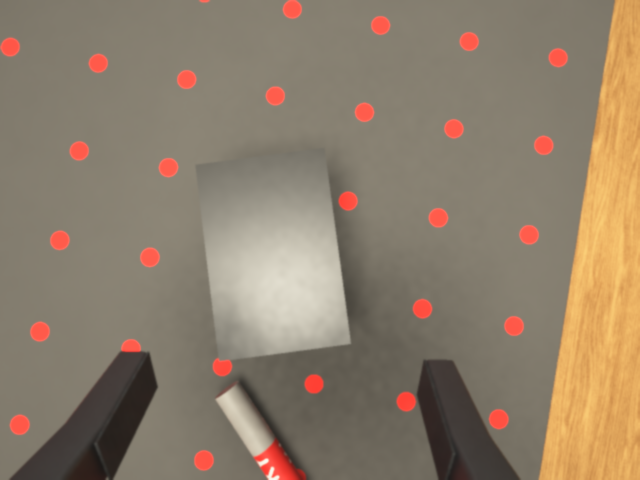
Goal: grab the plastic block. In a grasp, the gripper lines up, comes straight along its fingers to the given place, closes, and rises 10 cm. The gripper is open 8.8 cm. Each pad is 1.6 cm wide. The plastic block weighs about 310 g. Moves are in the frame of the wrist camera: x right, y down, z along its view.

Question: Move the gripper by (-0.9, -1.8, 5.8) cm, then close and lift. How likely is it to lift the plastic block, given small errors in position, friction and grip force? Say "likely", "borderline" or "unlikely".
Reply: likely
